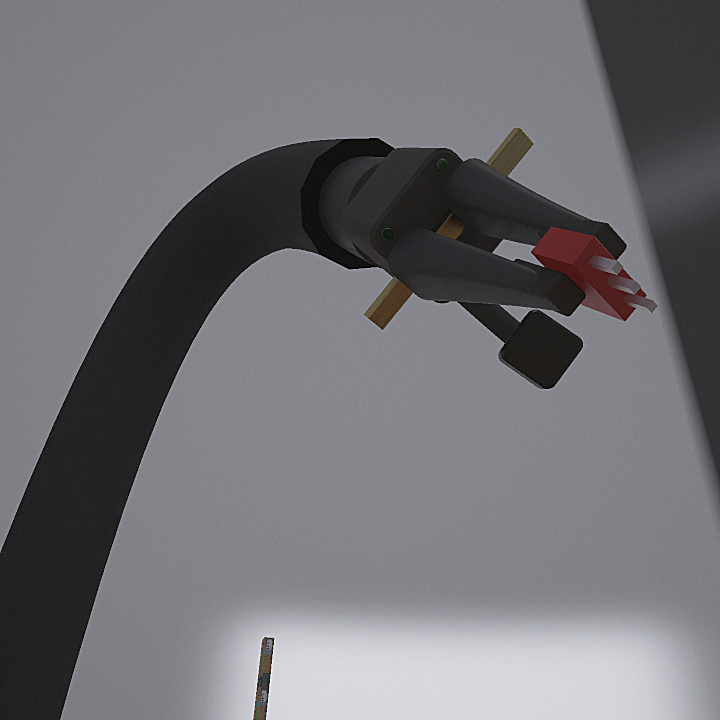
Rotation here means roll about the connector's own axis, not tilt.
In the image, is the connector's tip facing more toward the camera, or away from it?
Toward
